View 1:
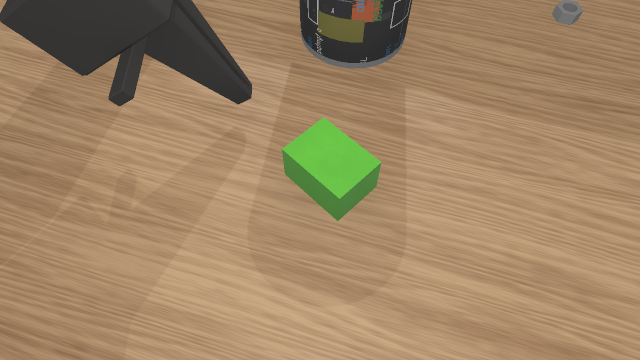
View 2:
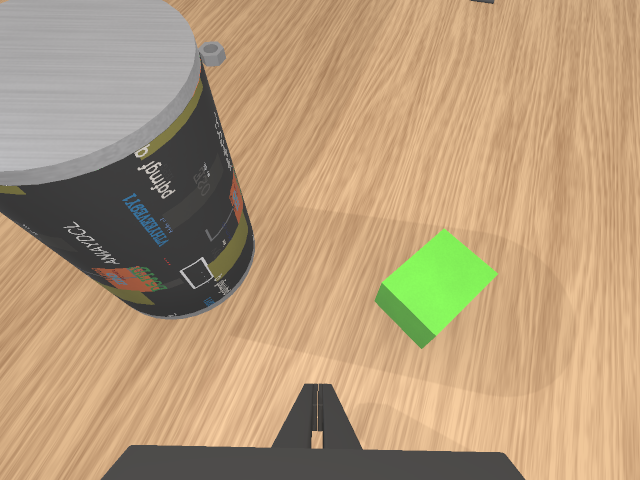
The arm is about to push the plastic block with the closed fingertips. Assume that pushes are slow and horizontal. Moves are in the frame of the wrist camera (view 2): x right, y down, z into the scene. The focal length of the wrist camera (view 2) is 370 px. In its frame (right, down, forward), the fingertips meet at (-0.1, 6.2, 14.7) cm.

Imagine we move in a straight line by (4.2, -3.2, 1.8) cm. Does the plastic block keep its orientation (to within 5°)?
Yes.

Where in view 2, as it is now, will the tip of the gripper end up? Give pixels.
(411, 306)
